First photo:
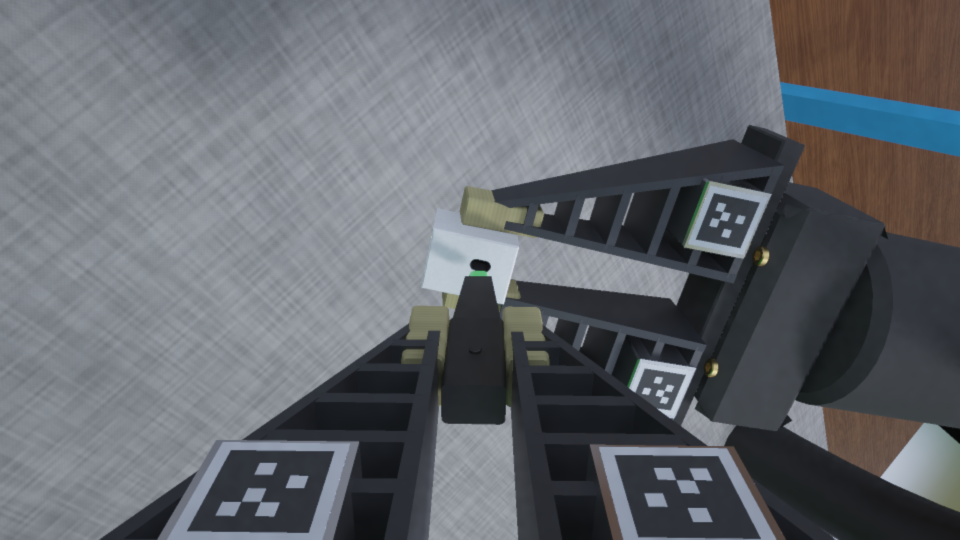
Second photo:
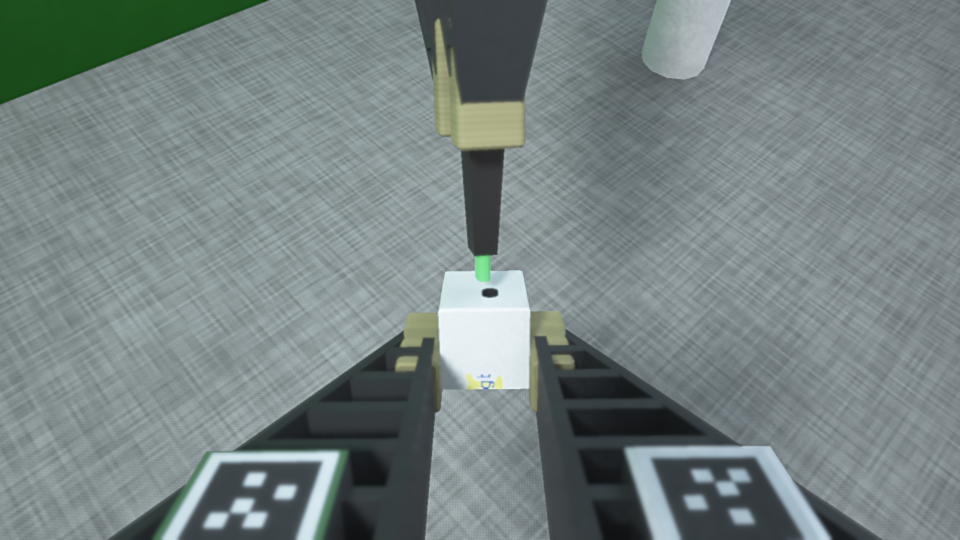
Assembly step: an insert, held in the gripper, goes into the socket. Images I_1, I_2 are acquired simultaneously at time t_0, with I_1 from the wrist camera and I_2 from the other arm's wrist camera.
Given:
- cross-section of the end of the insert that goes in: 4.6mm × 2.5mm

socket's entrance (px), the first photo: (480, 265)
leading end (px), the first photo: (478, 275)
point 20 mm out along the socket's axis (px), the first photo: (480, 301)
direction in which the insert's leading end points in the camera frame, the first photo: [0.02, -0.40, 0.91]
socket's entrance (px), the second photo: (490, 292)
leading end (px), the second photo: (482, 278)
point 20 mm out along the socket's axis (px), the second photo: (489, 187)
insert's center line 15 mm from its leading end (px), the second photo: (482, 199)
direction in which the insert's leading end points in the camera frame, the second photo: [0.01, 0.95, 0.32]
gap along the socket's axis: 2.8 mm
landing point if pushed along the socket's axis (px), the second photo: (482, 292)
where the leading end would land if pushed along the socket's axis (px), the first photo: (478, 270)
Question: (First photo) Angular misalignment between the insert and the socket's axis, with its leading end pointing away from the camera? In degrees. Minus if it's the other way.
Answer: 1
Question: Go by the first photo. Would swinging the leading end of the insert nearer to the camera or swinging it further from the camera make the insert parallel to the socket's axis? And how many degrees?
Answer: nearer, 1 degree
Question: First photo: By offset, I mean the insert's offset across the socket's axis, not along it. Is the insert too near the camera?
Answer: No
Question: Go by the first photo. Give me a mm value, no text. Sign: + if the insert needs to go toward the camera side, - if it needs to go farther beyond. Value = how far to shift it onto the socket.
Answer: 1.3
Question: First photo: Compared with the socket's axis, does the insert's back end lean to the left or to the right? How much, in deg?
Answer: left, 1 degree
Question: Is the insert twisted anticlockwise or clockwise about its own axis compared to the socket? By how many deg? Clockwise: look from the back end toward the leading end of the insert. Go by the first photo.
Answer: anticlockwise, 12 degrees
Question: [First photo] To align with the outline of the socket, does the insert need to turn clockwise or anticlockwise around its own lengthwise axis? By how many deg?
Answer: clockwise, 12 degrees
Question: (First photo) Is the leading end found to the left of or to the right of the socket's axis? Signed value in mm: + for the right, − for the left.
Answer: -0.4
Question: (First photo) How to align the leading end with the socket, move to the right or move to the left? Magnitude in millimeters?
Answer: right, 0.4 mm
